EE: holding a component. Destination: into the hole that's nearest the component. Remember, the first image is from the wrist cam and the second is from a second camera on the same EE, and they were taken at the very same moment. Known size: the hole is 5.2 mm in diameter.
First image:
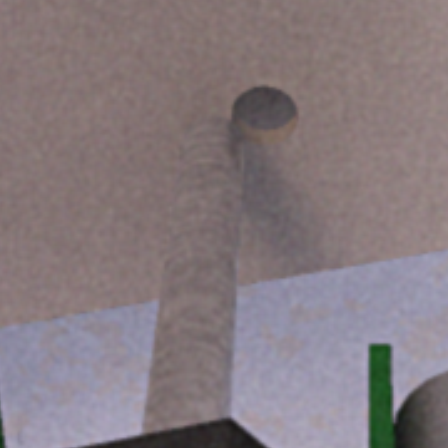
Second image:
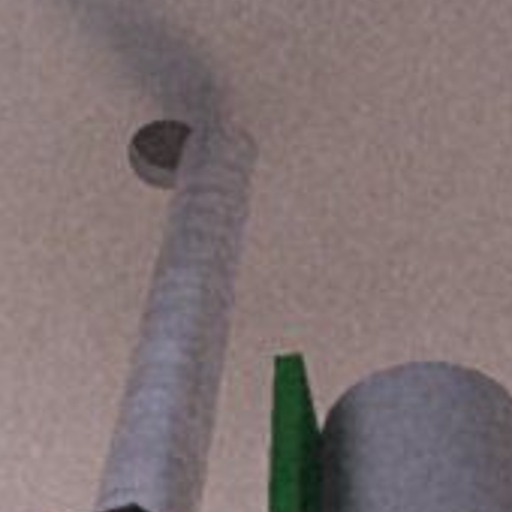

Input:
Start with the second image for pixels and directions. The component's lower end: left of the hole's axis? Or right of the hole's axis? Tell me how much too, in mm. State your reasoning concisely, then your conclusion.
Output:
Tip at (222, 150), hole at (168, 154)
Gap along the axis ≈ 1.9 mm
Pushed straight in, it lands at (224, 134)
Its miss has a component of 52.1 px right
Scale that way ≈ 15.51 px/mm
Offset = 52.1 / 15.51 = 3.4 mm
=> right, 3.4 mm

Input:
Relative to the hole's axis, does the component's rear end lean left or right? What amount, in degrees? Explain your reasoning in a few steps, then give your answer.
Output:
Tip at (222, 150)
30 mm back along its center line: (153, 481)
If it were straight, that would be at (178, 477)
The difference has a component of 24.2 px left
At about 21.24 px/mm, that's 24.2 / 21.24 = 1.1 mm
Its rear end leans asin(1.1 / 30) = 2° that way, so its tip points right
=> left, 2 degrees

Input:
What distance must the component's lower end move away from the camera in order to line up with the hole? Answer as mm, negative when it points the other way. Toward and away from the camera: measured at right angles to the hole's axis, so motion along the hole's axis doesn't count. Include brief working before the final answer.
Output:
The second image: tip at (222, 150), hole at (168, 154)
The first image: tip at (212, 138), hole at (264, 116)
Let g be the gap along the axis, d the offset away from the second image's camera, and s the offset to the right in the second image
s ≈ 3.4 mm
In the second image it looks -0.9 mm out along the axis: 0.52 g + 0.85 d - 0.03 s = -0.9
In the first image it looks 2.1 mm out along the axis: 0.49 g - 0.85 d - 0.19 s = 2.1
Solving: g = 1.9 mm, d = -2.1 mm
=> +2.1

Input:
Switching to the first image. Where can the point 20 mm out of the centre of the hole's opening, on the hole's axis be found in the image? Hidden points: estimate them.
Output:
(248, 268)

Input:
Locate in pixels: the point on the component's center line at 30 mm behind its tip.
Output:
(188, 404)

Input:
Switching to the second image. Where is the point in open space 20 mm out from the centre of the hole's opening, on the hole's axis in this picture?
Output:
(131, 346)

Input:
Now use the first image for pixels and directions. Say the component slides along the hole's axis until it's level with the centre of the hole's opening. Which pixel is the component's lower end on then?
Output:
(214, 126)

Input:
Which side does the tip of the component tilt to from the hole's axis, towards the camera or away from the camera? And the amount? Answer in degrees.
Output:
0 degrees
